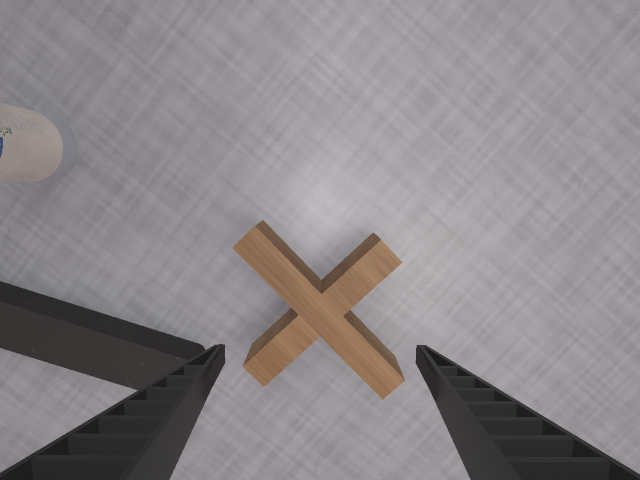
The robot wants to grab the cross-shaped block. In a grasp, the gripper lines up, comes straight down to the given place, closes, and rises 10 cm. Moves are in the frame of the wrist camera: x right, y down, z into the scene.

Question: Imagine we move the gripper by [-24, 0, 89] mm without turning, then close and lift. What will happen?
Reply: A finger hits the cross-shaped block on the way in.
